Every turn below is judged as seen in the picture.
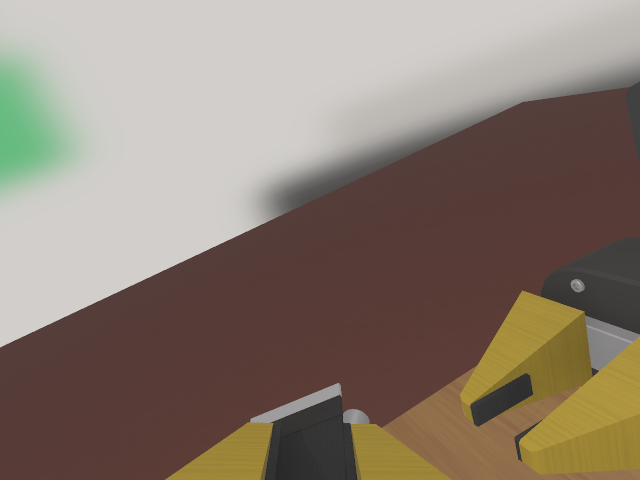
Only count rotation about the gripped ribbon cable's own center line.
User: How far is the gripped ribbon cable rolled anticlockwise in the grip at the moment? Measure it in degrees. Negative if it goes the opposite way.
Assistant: 29
